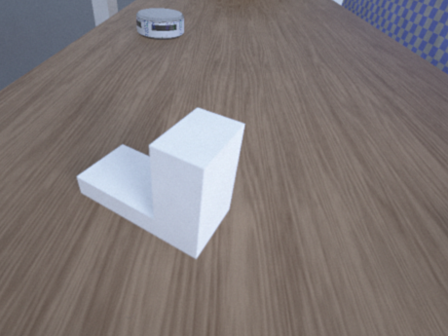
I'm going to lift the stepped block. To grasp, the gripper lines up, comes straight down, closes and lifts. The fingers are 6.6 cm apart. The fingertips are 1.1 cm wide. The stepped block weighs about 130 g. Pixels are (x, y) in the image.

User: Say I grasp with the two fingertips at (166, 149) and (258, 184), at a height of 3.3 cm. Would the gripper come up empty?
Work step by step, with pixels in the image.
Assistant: Way in: clear.
The fingers overlap it by 3.8 cm from their tips.
Width at the pads: 3.0 cm
Once gripped, the pads press on it head-on.
Weight: about 130 g
Center of mass: (174, 183), 2.6 cm horizontally from the middle of where it's gripped
The pads can hold that.
Answer: No.
